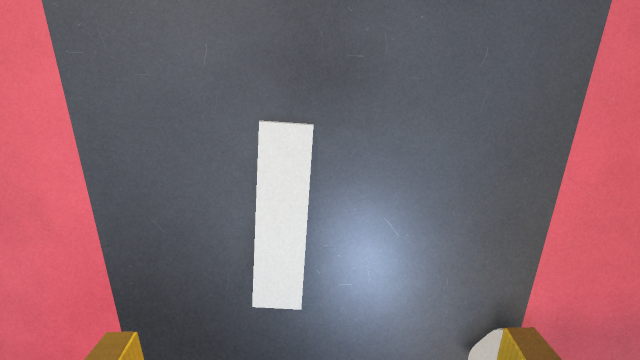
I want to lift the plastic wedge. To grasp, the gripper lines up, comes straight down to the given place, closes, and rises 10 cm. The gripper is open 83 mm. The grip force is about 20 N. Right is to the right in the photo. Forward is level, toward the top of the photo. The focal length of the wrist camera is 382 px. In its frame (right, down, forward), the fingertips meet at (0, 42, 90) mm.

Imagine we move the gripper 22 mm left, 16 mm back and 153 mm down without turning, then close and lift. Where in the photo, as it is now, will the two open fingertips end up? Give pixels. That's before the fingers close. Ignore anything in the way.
(216, 177) and (350, 176)

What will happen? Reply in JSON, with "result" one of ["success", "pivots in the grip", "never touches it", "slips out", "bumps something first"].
{"result": "success"}

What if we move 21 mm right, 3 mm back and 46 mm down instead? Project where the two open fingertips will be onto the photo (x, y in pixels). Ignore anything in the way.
(262, 258) and (499, 255)

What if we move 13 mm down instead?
(164, 320) and (476, 316)

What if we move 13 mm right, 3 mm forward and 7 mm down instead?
(205, 326) and (538, 323)

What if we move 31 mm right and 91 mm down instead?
(295, 196) and (477, 194)
